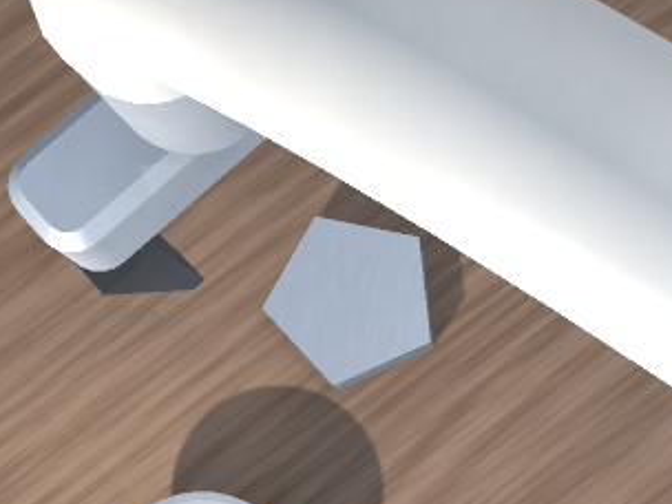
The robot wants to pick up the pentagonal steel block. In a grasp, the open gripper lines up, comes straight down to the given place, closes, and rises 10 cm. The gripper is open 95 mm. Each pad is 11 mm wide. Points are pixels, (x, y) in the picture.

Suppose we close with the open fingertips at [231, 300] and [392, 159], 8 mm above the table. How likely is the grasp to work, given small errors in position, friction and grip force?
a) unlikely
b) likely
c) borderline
a
